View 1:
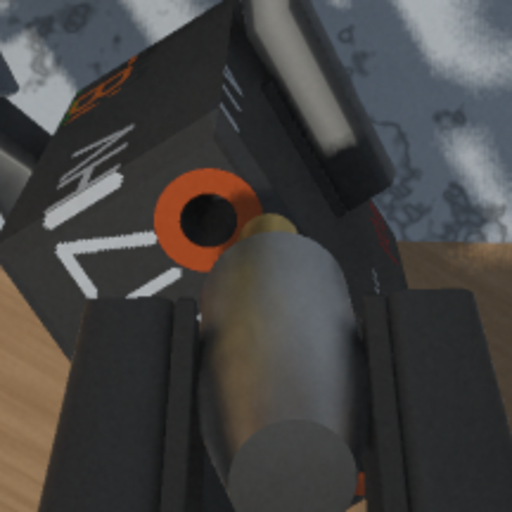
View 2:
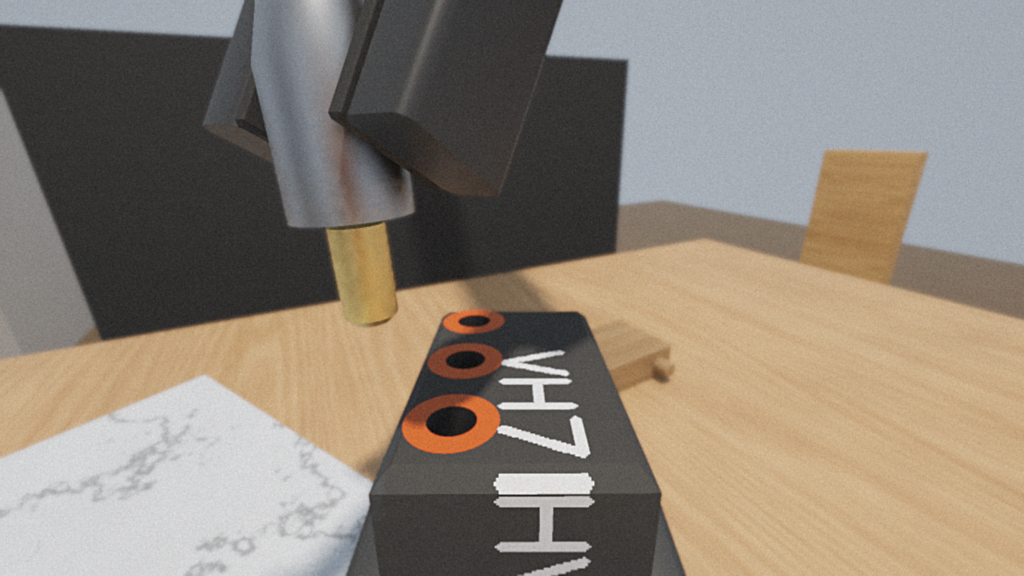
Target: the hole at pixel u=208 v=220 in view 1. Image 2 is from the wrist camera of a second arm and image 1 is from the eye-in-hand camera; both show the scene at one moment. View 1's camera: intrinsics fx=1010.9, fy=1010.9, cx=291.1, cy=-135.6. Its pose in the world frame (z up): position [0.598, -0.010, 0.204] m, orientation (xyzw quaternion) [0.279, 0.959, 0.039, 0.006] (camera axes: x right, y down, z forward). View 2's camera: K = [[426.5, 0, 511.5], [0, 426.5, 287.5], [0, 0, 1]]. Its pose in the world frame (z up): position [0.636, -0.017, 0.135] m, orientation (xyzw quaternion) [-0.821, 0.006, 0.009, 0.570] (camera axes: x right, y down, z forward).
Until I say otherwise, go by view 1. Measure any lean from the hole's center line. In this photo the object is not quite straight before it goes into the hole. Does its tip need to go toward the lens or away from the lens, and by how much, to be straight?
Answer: Toward the lens, 2°

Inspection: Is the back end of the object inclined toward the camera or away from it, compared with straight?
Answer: The back end is inclined 2° toward the camera.

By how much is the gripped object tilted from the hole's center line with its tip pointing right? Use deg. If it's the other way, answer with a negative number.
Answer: -3

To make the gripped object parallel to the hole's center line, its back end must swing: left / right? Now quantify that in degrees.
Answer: left, 3°

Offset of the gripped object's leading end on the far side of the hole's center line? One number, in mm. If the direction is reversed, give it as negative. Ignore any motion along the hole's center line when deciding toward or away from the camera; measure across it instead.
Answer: -5
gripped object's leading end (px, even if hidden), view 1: (268, 239)
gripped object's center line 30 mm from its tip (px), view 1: (291, 466)
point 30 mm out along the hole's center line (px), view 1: (183, 412)
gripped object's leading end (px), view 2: (373, 320)
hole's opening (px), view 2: (451, 421)
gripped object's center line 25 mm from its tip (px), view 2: (325, 55)
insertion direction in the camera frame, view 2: [0.01, 0.95, 0.31]
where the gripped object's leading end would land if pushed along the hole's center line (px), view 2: (385, 423)
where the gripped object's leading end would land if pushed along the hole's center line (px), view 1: (268, 178)

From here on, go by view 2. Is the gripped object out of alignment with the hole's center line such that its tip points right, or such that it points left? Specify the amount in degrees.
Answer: right, 3°

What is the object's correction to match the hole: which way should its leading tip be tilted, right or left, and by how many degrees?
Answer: Left, 3 degrees
